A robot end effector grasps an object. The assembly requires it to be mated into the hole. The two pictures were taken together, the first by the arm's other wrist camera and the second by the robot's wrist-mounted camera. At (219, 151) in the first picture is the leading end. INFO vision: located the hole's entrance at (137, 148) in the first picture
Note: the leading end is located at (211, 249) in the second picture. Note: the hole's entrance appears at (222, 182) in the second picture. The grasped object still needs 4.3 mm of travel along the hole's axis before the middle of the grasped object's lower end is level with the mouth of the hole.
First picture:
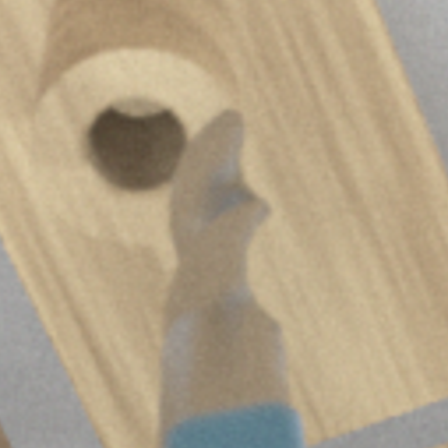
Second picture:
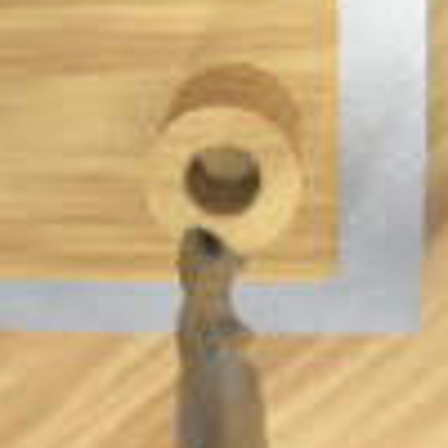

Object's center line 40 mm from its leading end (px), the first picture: (223, 362)
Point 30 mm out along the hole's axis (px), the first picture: (132, 319)
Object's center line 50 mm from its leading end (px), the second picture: (220, 438)
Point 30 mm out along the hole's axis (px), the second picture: (204, 264)
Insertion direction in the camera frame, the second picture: [0.13, -0.19, 0.97]
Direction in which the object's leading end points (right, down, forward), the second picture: [0.04, -0.20, 0.98]
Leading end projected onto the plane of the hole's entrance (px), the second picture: (214, 238)
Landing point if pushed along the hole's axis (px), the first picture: (217, 131)
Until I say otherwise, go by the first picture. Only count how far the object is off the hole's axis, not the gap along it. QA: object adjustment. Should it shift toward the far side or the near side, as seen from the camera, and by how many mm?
Far side, 2 mm
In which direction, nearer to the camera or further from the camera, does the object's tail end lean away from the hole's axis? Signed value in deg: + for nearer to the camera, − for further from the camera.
5
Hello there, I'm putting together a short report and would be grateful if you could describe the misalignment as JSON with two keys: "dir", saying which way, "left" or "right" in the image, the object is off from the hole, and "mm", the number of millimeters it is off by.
{"dir": "right", "mm": 8}
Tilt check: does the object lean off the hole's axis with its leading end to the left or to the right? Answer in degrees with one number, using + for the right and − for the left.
1
